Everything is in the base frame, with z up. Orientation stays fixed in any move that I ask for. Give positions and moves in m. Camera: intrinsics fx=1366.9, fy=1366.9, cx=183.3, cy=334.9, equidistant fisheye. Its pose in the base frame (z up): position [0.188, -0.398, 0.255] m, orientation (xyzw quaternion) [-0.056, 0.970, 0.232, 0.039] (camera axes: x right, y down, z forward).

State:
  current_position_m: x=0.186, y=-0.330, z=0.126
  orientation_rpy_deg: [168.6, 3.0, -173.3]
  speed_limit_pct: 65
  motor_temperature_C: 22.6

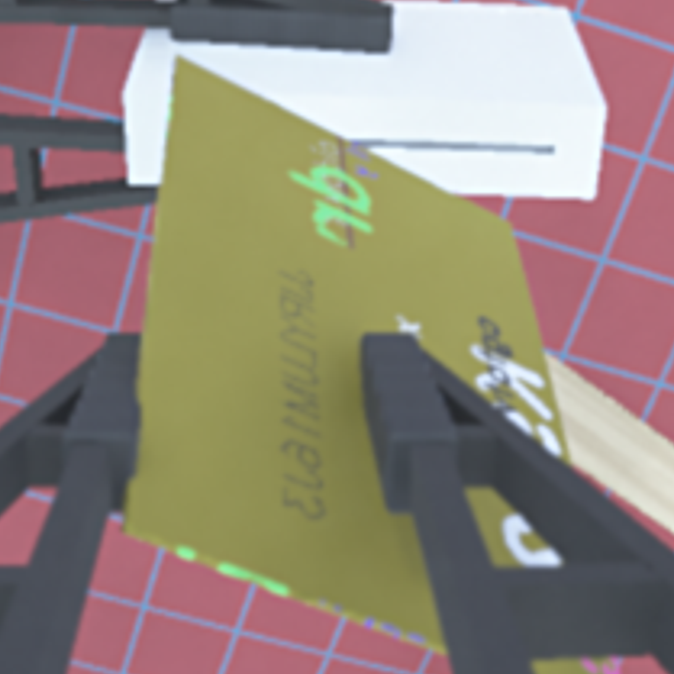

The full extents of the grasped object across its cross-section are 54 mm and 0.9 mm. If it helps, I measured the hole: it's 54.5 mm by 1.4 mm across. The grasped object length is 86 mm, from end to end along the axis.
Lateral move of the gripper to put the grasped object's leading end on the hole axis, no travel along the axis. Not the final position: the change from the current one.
x=-0.002, y=0.003, z=0.000

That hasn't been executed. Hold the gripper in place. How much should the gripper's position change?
x=0.000, y=0.000, z=0.000
